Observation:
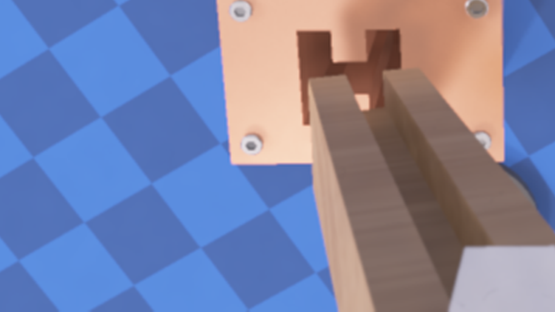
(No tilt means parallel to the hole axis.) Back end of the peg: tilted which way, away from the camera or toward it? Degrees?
Toward the camera, 16.4°

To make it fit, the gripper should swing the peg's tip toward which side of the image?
Right

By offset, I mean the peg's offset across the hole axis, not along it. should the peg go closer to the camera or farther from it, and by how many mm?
closer to the camera, 1.0 mm

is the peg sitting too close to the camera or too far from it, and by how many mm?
too far from the camera, 1.0 mm

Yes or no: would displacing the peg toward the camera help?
Yes

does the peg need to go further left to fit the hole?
yes

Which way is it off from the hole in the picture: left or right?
Right

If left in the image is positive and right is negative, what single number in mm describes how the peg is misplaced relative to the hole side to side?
-6.8 mm
